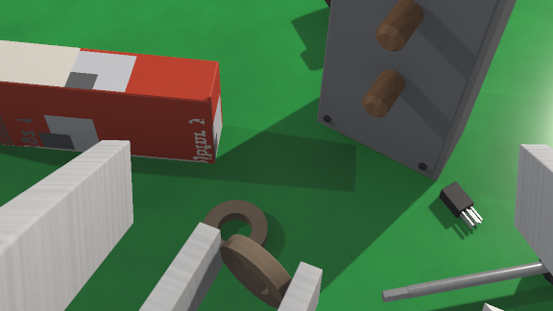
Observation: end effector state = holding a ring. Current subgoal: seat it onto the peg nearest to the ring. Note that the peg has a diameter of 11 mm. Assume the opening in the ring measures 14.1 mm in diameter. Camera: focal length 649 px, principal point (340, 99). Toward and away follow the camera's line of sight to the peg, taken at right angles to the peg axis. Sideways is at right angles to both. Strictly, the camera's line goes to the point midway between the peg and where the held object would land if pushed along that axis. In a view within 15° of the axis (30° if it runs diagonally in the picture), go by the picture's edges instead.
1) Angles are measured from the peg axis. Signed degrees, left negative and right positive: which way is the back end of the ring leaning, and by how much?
-7.3°

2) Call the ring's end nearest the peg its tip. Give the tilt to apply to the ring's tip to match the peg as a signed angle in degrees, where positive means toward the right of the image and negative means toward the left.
-7.3°

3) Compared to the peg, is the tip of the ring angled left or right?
Right.

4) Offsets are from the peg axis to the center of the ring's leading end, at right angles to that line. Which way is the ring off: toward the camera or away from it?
Toward the camera, 1.4 mm.

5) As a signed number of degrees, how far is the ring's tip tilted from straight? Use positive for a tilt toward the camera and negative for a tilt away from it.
+5.4°
